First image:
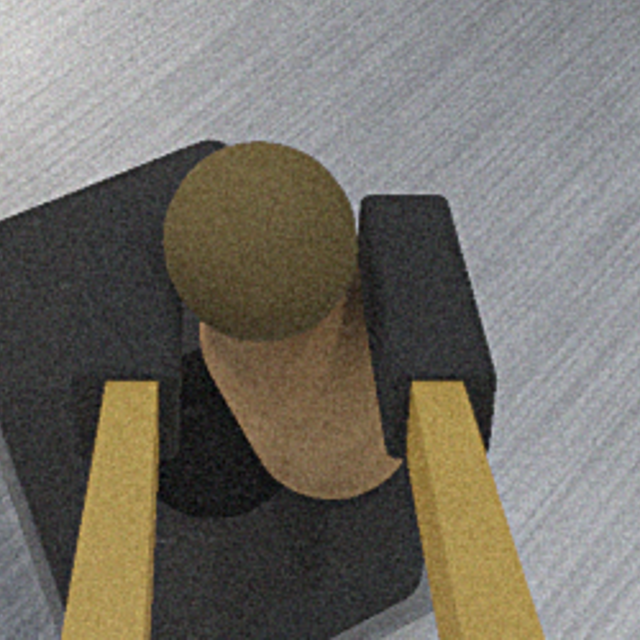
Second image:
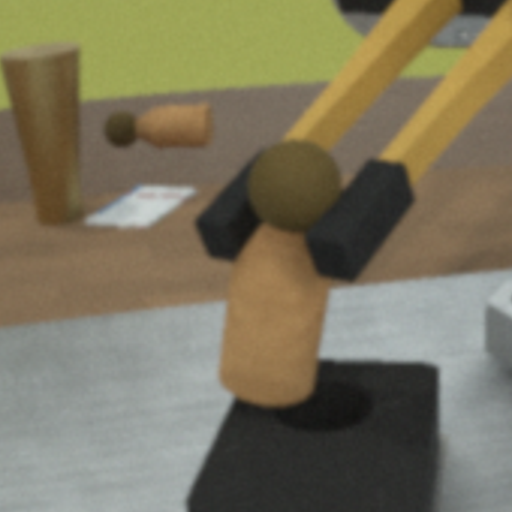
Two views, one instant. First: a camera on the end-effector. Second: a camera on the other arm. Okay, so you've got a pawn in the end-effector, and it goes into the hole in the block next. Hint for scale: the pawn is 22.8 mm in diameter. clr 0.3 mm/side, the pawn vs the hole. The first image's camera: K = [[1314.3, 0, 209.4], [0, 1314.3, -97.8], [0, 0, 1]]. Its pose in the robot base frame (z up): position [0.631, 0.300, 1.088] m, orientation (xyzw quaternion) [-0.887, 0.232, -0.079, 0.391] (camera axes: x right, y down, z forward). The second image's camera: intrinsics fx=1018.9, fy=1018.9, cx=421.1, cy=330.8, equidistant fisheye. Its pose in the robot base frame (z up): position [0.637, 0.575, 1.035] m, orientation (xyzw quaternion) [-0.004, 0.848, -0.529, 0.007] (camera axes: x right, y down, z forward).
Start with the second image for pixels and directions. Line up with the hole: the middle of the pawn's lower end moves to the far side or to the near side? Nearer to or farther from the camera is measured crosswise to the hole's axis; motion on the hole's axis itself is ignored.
Near side

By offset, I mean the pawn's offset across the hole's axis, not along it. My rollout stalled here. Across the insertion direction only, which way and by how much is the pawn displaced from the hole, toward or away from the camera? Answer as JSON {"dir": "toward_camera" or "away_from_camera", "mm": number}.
{"dir": "away_from_camera", "mm": 8.7}

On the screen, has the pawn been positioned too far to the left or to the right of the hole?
It has been positioned too far to the left.

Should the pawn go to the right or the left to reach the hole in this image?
The right

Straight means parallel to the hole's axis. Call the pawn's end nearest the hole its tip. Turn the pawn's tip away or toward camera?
toward

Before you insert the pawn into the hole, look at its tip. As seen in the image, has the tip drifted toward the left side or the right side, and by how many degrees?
The left side, 12 degrees

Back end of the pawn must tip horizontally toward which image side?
Left

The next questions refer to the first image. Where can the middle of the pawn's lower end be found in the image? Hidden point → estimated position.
[332, 409]

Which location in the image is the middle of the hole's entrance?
[215, 429]

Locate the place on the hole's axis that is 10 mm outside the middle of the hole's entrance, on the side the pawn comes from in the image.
[212, 393]

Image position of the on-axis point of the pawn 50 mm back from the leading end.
[258, 235]

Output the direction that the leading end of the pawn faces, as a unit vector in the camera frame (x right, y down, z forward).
[0.22, 0.65, 0.73]

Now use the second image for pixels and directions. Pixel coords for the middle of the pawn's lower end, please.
[265, 380]

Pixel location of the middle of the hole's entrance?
[323, 405]

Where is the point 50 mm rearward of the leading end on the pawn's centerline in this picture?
[296, 181]

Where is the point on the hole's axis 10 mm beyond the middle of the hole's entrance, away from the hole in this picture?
[320, 367]

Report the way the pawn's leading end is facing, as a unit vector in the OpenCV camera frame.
[-0.20, 0.88, 0.44]

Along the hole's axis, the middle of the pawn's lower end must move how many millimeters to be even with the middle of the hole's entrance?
2.9 mm

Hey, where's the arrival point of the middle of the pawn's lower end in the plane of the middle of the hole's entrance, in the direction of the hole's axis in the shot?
[266, 391]

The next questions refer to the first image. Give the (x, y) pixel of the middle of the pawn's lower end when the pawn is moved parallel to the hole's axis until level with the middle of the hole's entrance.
[331, 420]
